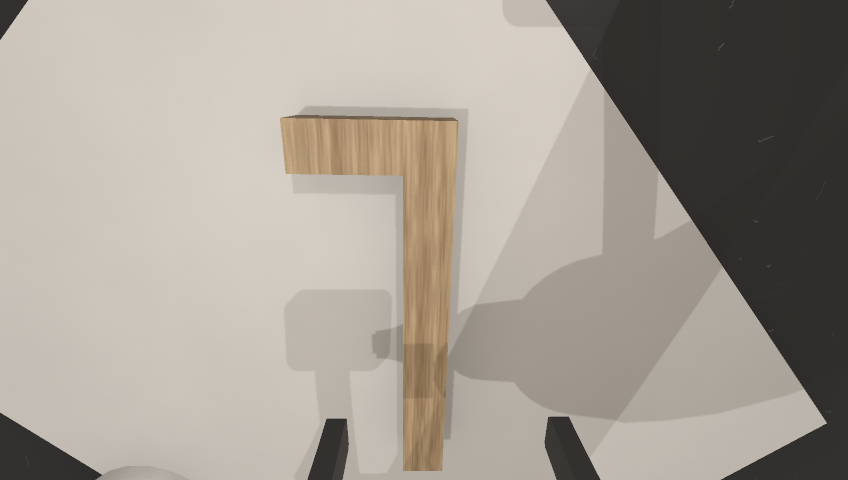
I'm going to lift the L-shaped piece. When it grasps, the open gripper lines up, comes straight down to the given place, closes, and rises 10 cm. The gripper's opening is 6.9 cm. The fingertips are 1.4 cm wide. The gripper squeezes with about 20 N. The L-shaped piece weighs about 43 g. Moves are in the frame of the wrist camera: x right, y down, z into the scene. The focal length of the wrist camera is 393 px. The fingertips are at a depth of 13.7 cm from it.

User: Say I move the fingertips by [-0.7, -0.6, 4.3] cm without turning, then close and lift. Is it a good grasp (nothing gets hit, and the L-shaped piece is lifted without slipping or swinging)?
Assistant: Yes

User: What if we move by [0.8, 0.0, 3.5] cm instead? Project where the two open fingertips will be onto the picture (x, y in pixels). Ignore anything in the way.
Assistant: [380, 392] and [539, 391]

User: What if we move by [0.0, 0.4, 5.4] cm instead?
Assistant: [369, 384] and [511, 383]
